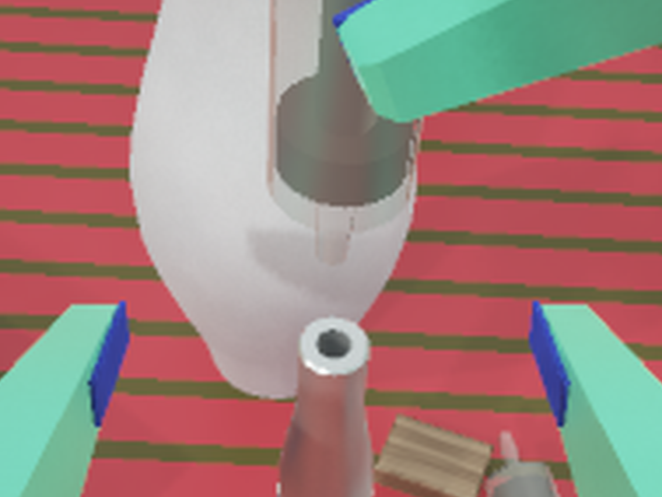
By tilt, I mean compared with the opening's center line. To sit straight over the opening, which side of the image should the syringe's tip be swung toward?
Right
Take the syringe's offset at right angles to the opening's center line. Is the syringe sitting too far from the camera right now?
Yes
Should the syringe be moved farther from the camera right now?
No
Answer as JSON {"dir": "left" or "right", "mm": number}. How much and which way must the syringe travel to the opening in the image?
{"dir": "right", "mm": 0.9}
